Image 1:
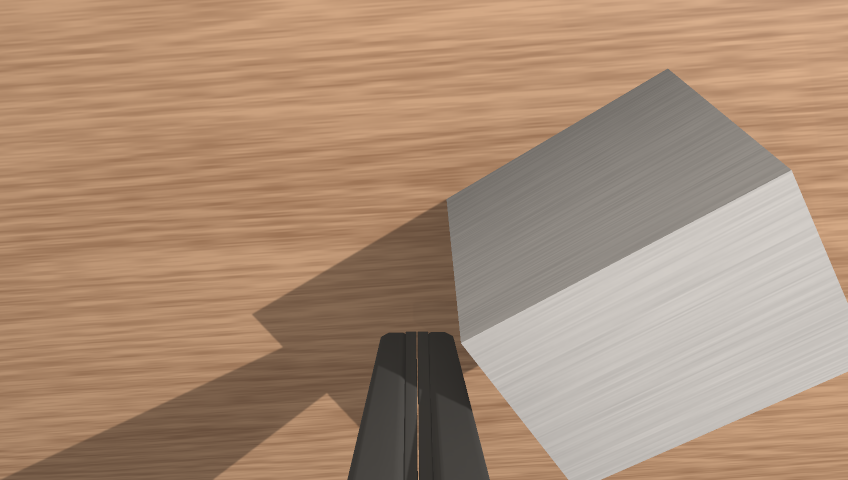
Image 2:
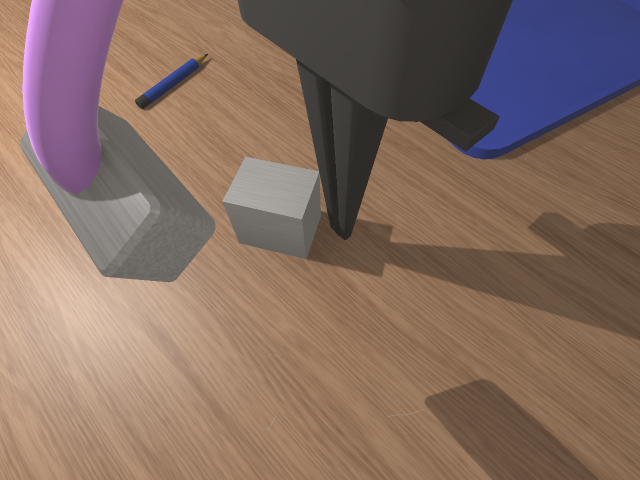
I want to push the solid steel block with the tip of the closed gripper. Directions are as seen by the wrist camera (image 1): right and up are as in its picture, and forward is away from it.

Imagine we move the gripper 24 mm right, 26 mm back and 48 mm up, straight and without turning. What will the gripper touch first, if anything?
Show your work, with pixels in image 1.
Path of the gripper's tip: (417, 340) to (564, 70)
Height above the table: 14 mm to 14 mm
After 10 mm, a finger hits the solid steel block at (508, 399).
Answer: The solid steel block

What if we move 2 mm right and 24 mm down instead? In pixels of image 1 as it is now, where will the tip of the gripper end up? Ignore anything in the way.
(424, 459)

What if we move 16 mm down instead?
(417, 418)

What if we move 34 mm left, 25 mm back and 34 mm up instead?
(211, 157)

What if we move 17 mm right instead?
(499, 340)
